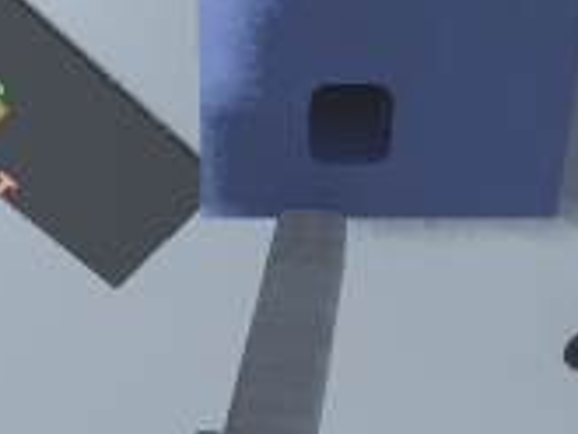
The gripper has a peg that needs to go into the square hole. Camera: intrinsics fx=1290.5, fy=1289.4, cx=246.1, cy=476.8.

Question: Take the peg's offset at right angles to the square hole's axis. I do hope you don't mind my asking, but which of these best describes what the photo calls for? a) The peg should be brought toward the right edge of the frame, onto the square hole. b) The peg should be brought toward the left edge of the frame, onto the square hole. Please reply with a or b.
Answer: a

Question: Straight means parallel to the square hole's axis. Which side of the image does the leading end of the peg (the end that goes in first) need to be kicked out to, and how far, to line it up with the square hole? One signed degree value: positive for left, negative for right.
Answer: 7.6°

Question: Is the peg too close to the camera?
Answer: No.

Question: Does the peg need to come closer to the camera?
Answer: Yes.

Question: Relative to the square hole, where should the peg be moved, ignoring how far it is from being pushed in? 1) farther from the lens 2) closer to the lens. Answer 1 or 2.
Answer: 2
